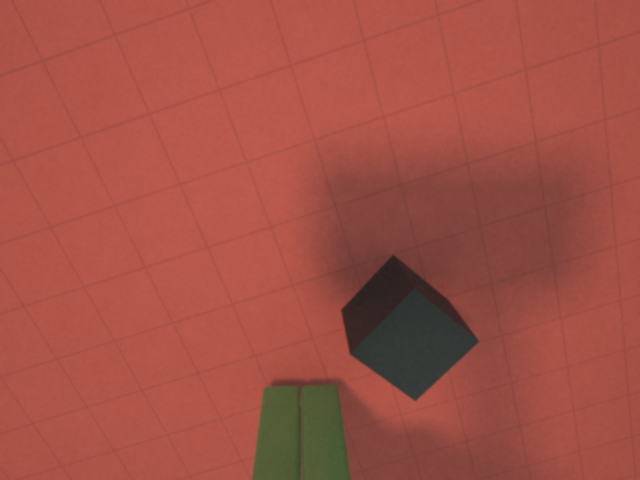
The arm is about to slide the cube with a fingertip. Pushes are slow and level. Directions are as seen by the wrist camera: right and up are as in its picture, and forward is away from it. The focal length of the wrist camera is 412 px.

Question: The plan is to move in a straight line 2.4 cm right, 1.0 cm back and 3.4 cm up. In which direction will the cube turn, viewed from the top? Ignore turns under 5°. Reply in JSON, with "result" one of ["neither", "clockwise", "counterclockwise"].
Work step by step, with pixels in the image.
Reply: The push goes from (301, 400) to (383, 296).
In the image, it goes mostly up.
The center of mass is at (403, 324). Projected to the push's height, it's at (399, 314).
The push's line passes left of the center of mass.
Pushing up, left of the center of mass, turns it clockwise.
Answer: {"result": "clockwise"}
